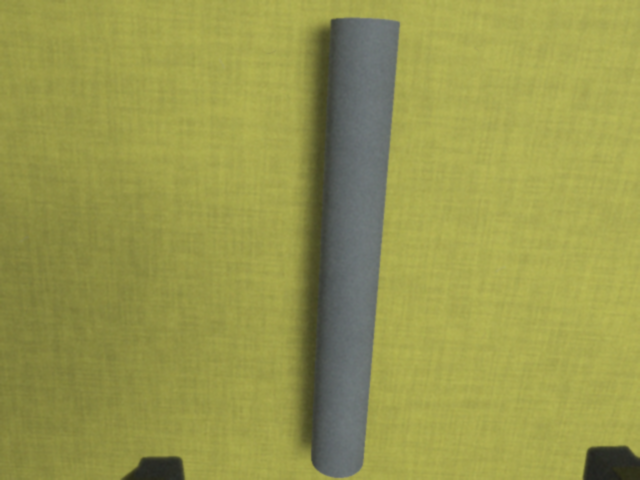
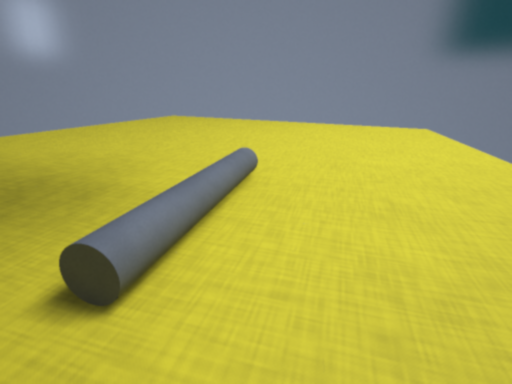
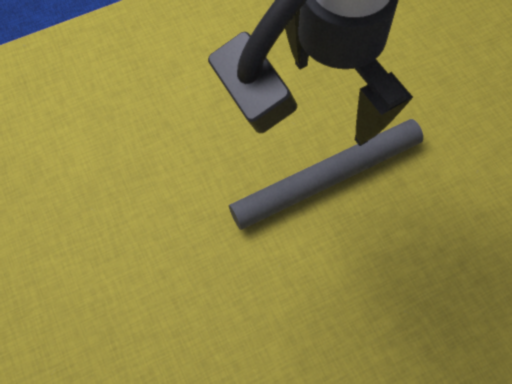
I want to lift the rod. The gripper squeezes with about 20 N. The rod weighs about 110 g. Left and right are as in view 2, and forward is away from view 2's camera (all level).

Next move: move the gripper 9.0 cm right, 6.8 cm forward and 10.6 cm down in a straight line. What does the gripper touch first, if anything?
Nothing
